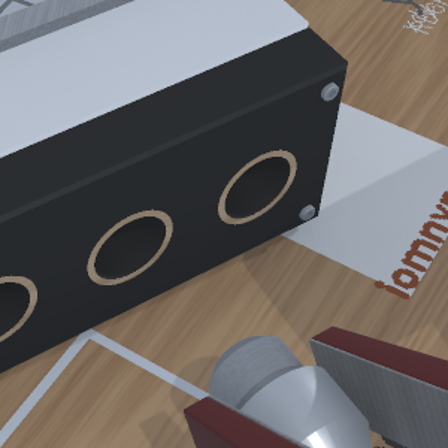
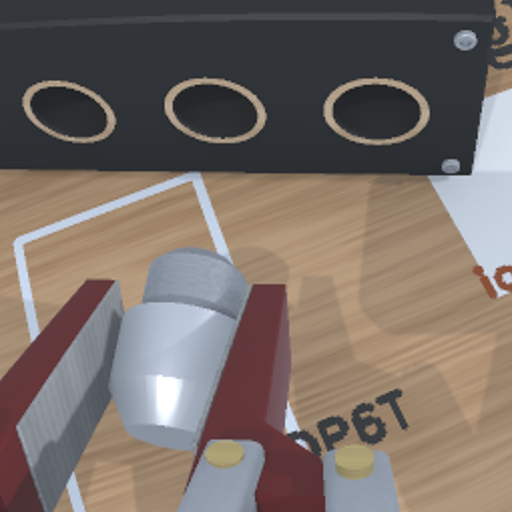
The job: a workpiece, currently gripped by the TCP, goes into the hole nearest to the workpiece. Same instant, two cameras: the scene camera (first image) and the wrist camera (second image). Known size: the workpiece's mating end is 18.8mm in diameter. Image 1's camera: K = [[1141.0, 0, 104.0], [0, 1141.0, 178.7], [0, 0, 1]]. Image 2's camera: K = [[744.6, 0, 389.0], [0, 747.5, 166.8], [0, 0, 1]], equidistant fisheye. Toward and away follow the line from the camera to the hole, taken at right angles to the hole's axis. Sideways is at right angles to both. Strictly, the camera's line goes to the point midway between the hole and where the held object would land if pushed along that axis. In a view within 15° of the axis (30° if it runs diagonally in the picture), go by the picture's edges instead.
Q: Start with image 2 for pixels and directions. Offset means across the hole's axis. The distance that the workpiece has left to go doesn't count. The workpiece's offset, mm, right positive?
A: 2.4 mm

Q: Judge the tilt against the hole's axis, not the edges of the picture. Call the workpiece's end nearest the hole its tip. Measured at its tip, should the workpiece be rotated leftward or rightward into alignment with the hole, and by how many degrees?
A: Leftward, 2°

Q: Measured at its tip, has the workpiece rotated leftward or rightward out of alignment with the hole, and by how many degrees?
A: Rightward, 2°

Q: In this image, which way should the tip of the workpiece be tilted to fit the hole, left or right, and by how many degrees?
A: Left, 2 degrees

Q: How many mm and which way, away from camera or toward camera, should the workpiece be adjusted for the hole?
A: 2.5 mm away from the camera.

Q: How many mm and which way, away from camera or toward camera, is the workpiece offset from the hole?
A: 2.5 mm toward the camera.

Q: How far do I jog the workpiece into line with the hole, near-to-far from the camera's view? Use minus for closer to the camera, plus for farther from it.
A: +2.5 mm
